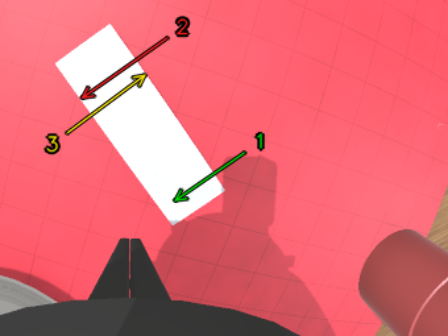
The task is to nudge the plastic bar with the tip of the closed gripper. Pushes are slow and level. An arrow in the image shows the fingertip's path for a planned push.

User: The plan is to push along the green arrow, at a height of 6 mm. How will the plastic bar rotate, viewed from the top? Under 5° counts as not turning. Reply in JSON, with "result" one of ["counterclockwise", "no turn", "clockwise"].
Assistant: {"result": "clockwise"}
